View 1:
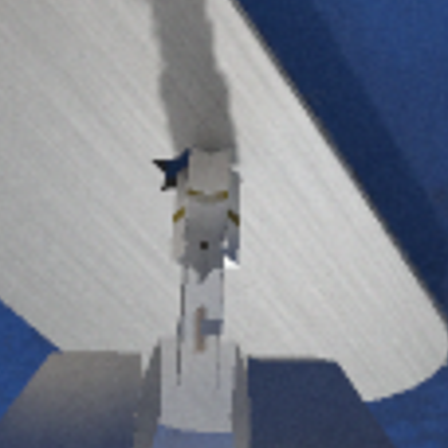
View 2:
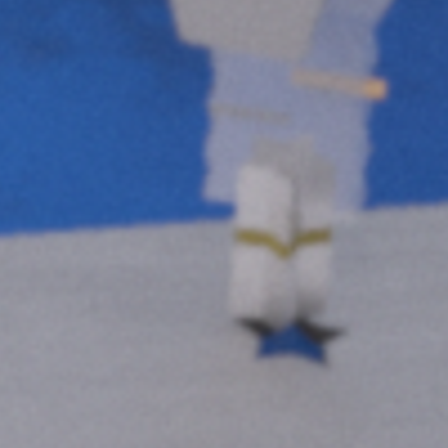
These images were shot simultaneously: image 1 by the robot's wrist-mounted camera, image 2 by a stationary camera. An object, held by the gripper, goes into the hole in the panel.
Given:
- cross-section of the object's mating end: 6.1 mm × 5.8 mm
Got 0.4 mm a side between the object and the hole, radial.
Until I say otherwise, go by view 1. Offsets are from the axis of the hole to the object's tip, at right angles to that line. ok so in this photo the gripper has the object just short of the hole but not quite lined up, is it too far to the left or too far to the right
too far to the right

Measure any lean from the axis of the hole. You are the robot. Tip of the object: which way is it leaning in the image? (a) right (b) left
a

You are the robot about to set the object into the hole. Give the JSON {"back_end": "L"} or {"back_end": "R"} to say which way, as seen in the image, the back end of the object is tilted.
{"back_end": "L"}

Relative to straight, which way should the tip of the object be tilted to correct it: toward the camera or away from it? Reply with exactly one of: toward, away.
toward

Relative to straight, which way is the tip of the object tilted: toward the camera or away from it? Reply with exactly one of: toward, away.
away

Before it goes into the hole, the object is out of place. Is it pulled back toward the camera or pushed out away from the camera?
Pulled back

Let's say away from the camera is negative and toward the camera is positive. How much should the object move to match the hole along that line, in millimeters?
-1.6 mm
